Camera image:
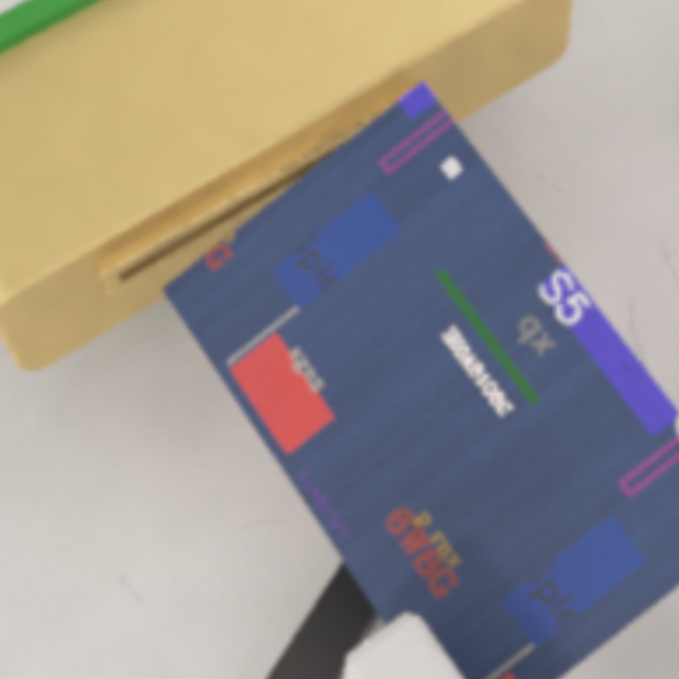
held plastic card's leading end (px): (292, 185)
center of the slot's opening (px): (269, 190)
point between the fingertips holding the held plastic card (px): (540, 529)
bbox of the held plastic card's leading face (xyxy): [167, 85, 417, 283]
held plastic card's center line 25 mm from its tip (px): (379, 305)
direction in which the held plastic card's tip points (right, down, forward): [-0.57, -0.74, 0.35]
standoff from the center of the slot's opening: 4 mm
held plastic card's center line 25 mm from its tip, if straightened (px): (377, 300)
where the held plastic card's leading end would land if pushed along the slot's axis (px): (279, 167)
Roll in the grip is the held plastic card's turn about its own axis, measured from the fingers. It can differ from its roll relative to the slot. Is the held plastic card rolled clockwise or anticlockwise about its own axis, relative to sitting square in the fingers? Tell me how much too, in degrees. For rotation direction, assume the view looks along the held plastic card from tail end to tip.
20 degrees anticlockwise
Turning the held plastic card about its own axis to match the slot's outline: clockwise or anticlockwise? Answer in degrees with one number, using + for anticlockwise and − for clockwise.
-20
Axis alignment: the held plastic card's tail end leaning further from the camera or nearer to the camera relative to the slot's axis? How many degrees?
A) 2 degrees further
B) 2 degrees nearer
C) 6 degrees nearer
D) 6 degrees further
D
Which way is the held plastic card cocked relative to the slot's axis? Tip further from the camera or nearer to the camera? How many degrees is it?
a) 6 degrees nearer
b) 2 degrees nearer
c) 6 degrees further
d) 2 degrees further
a
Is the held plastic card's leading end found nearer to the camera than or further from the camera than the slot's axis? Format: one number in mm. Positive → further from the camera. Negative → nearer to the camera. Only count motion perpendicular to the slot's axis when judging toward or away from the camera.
-5
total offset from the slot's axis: 6 mm
